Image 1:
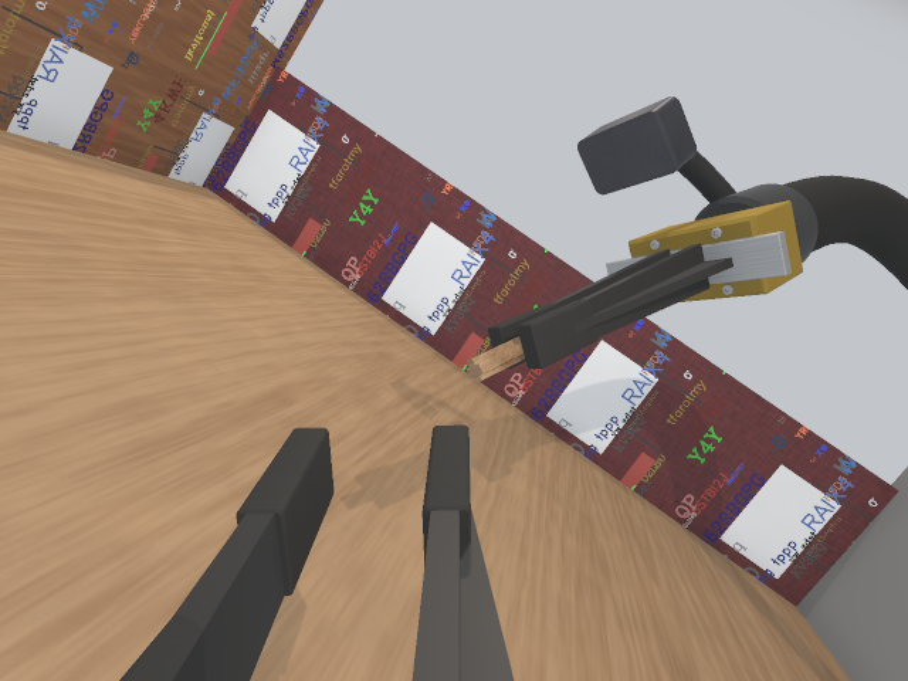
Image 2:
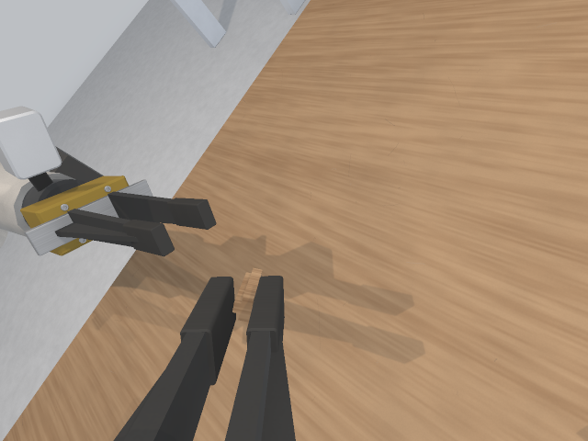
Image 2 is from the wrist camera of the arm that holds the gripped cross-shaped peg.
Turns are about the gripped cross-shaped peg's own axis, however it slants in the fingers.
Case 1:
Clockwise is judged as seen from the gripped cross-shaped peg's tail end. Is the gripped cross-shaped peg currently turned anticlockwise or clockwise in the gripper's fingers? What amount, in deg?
Clockwise, 14 degrees

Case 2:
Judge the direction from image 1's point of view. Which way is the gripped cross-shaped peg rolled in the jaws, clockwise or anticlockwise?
Anticlockwise

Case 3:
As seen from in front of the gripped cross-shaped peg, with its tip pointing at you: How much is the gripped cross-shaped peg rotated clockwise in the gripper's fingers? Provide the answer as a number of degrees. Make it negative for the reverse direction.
-14

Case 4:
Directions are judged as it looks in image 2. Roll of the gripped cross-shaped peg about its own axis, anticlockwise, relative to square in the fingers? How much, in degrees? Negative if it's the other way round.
-14
